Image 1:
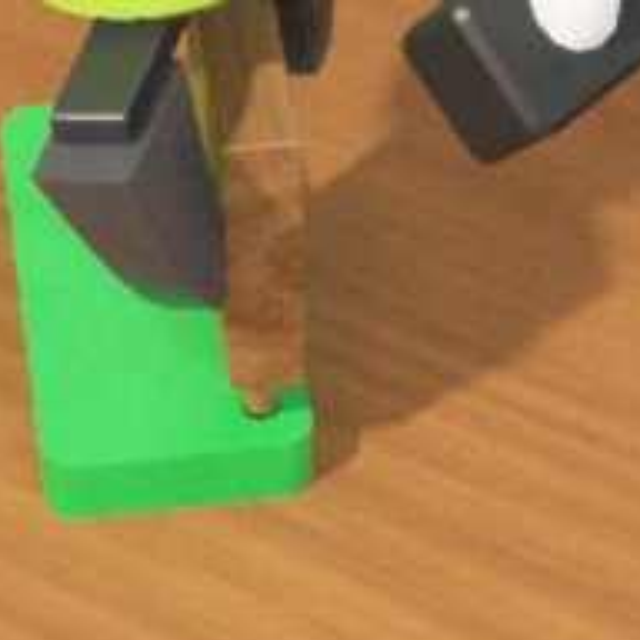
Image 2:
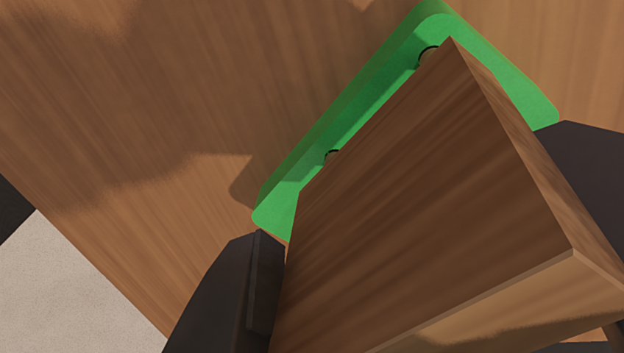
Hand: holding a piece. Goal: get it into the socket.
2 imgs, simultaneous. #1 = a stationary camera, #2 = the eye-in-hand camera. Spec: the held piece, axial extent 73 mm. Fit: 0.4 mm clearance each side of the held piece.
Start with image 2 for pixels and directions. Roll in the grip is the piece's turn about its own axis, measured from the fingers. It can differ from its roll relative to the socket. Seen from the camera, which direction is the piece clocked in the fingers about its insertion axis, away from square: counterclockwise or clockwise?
counterclockwise

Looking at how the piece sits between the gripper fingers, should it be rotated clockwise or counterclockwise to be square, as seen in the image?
Clockwise

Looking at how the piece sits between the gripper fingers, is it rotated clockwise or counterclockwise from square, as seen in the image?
Counterclockwise
